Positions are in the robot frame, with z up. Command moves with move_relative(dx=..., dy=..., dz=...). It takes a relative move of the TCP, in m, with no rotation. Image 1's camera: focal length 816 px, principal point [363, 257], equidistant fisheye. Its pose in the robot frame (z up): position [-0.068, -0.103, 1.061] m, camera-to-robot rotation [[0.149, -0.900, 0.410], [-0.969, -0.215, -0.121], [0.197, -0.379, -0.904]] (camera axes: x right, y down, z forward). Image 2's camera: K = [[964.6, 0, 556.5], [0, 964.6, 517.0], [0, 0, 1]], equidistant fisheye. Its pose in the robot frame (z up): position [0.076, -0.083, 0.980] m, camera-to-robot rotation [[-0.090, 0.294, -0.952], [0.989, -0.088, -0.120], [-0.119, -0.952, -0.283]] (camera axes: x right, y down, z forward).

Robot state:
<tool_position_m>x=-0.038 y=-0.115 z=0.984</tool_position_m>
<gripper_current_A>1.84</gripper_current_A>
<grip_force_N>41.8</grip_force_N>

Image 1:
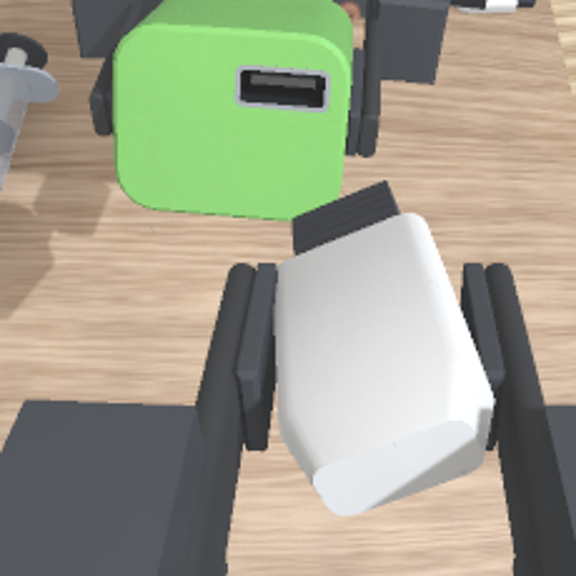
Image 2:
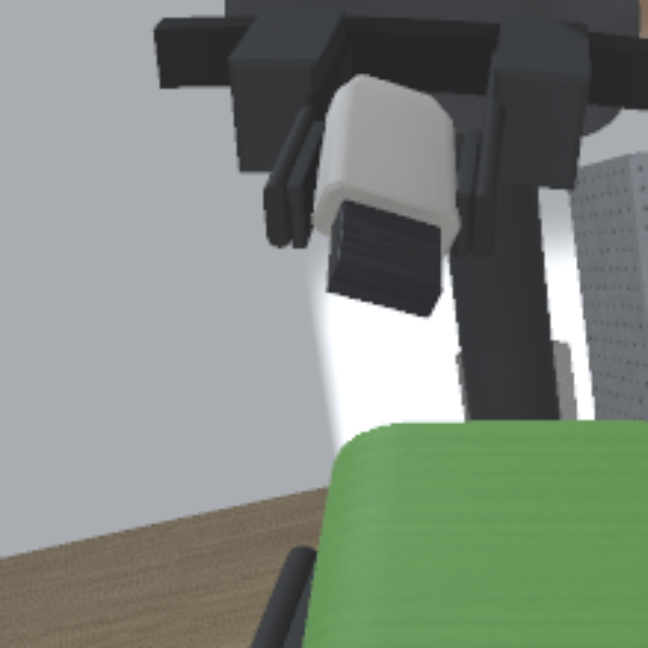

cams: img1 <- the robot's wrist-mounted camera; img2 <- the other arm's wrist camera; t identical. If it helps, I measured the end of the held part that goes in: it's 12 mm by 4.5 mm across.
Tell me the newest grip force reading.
41.8 N
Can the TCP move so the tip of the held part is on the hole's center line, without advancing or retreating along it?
move_relative(dx=0.002, dy=0.011, dz=0.003)
